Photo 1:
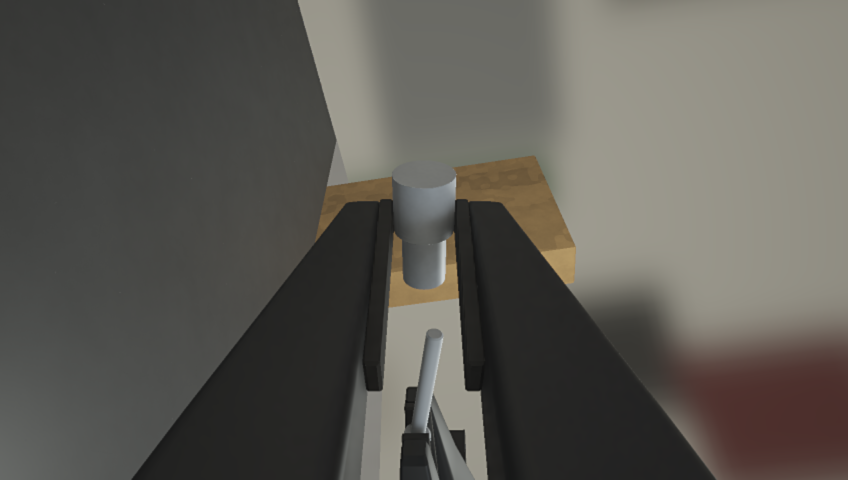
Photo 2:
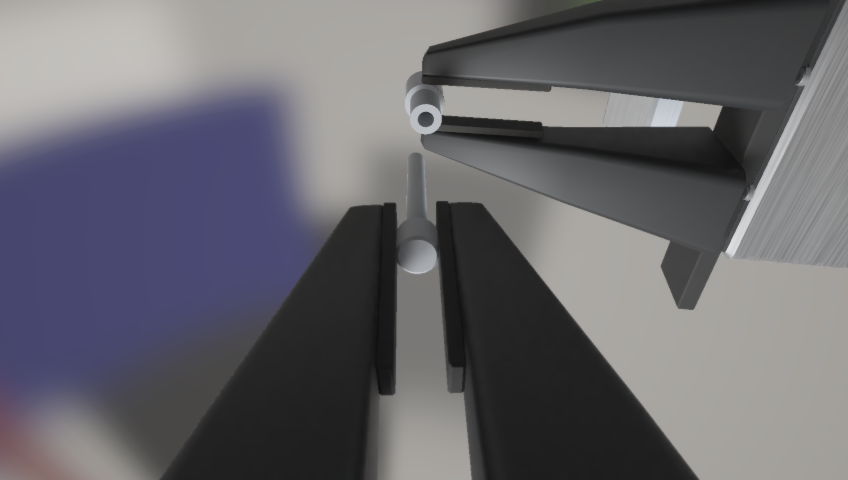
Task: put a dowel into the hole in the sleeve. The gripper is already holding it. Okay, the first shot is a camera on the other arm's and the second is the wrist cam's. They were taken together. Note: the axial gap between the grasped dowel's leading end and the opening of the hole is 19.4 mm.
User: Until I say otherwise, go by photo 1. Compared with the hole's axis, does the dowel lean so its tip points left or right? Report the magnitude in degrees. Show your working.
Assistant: Tip at [434, 333]
30 mm back along its center line: [421, 413]
If it were straight, that would be at [433, 414]
The difference has a component of 12.6 px left
At about 3.69 px/mm, that's 12.6 / 3.69 = 3.4 mm
Its rear end leans asin(3.4 / 30) = 7° that way, so its tip points right
Answer: Right, 7 degrees

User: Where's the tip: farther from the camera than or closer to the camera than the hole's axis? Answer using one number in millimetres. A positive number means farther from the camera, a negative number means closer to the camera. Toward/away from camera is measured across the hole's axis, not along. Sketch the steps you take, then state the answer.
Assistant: Photo 1: tip at [434, 333], hole at [424, 276]
Photo 2: tip at [415, 159], hole at [425, 119]
Let g be the gap along the axis, d the offset away from photo 1's camera, and s the offset to the right in photo 1
s ≈ 2.6 mm
In photo 1 it looks 13.6 mm out along the axis: 0.79 g - 0.61 d + 0.01 s = 13.6
In photo 2 it looks -3.2 mm across the axis (right is positive): -1.0 d - 0.07 s = -3.2
Solving: g = 19.5 mm, d = 3.0 mm
Answer: 3.0

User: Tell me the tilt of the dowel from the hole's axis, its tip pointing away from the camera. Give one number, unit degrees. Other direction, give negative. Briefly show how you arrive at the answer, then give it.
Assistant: Tip at [434, 333]
30 mm back along its center line: [421, 413]
If it were straight, that would be at [433, 414]
The difference has a component of 0.5 px farther from the camera
At about 3.1 px/mm, that's 0.5 / 3.1 = 0.2 mm
Its rear end leans asin(0.2 / 30) = 0° that way
Answer: 0

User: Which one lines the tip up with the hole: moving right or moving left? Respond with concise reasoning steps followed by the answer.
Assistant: Tip at [434, 333], hole at [424, 276]
Gap along the axis ≈ 19.4 mm
Pushed straight in, it lands at [436, 267]
Its miss has a component of 12.0 px right
Scale that way ≈ 4.66 px/mm
Offset = 12.0 / 4.66 = 2.6 mm
Answer: Left
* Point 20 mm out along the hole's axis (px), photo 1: [424, 344]
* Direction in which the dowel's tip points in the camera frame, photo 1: [0.11, -0.83, -0.55]
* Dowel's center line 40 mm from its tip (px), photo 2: [417, 237]
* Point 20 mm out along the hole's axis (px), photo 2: [428, 151]
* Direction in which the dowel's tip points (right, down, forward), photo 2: [-0.02, -0.50, 0.87]
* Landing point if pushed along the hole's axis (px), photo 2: [415, 128]
